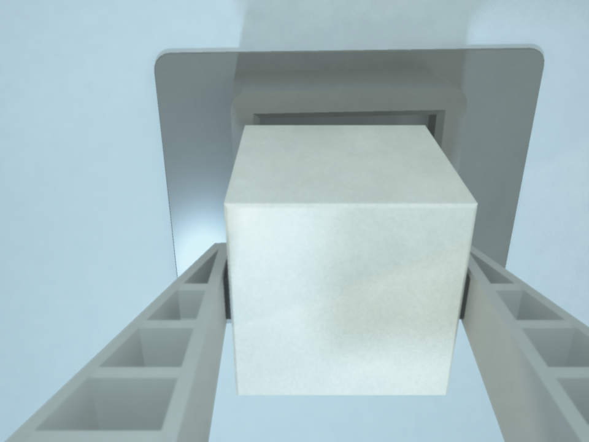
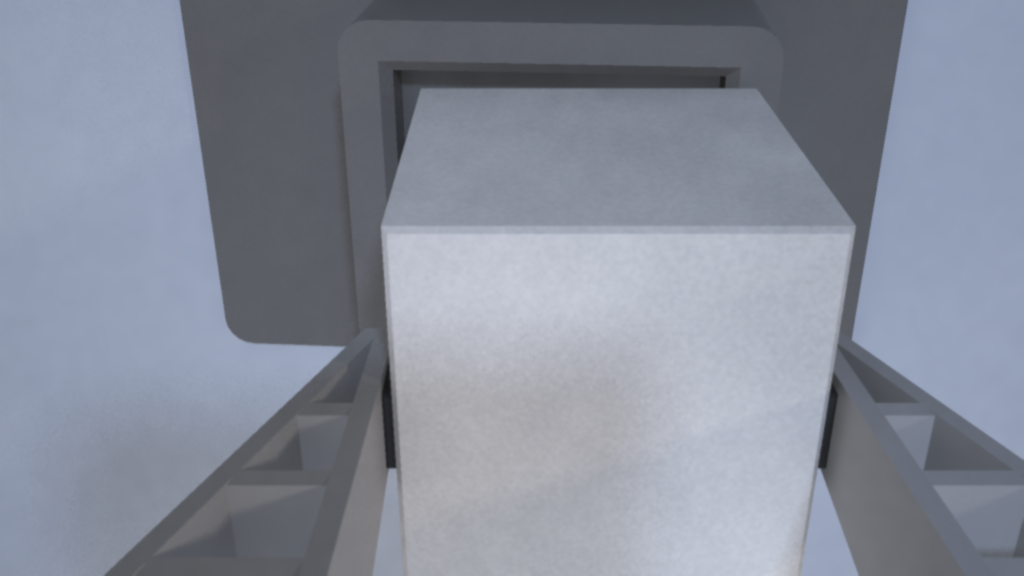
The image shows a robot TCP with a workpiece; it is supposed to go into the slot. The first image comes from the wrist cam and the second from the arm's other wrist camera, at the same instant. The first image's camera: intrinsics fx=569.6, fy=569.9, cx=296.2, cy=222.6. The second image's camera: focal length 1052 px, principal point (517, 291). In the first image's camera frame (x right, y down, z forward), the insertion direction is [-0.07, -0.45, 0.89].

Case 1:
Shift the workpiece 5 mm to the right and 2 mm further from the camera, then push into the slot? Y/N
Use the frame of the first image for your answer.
No. Tilt the workpiece's back end 4 degrees to the right, pivoting on its leading end. Then make that move, and push it straight in.
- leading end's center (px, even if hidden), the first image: (332, 205)
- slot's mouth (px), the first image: (346, 200)
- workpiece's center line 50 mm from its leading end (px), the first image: (343, 293)
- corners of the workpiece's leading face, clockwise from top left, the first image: (247, 126), (421, 126), (406, 275), (253, 275)
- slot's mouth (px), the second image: (554, 230)
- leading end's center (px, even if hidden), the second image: (583, 240)
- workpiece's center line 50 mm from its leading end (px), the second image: (605, 397)
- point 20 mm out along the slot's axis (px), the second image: (549, 281)
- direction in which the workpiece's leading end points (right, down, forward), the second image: [0.00, -0.45, 0.89]
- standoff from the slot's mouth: 4 mm
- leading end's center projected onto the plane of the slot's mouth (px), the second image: (584, 231)
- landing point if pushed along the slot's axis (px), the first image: (330, 200)

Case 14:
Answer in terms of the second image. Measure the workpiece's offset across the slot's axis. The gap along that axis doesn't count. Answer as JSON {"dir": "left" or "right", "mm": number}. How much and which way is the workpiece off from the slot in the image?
{"dir": "right", "mm": 5}

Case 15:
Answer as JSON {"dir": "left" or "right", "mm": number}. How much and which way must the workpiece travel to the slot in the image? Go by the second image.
{"dir": "left", "mm": 5}

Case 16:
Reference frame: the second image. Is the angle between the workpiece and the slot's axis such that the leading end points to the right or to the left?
left

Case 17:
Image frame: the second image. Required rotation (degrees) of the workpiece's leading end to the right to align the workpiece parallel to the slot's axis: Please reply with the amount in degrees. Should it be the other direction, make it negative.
4
